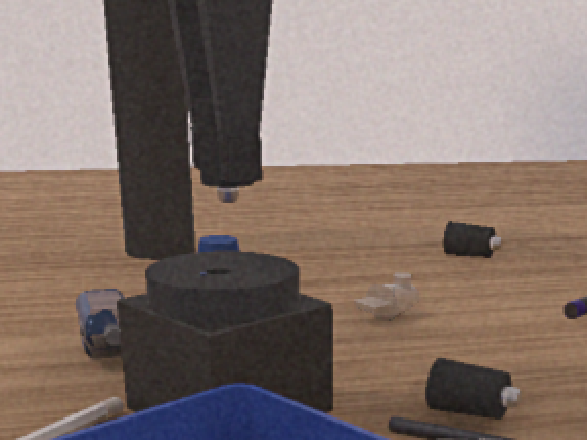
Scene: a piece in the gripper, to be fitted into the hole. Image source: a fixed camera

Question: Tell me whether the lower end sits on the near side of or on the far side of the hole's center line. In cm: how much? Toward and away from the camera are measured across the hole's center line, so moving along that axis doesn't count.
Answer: Hard to tell from this view: probably between 0.20 cm to the far side and 1.60 cm to the far side. I'd look again from closer, or from another side.
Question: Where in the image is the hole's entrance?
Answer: (219, 271)
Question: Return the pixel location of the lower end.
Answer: (228, 200)
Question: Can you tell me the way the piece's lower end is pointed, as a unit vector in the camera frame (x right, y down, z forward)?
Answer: [-0.03, 0.91, 0.41]
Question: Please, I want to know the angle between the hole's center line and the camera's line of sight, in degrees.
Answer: 75.6
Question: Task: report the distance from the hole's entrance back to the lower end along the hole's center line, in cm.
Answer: 2.70
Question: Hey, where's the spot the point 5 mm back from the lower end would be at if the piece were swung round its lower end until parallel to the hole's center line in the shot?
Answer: (227, 188)
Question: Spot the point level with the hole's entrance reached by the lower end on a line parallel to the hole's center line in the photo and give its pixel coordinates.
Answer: (231, 265)
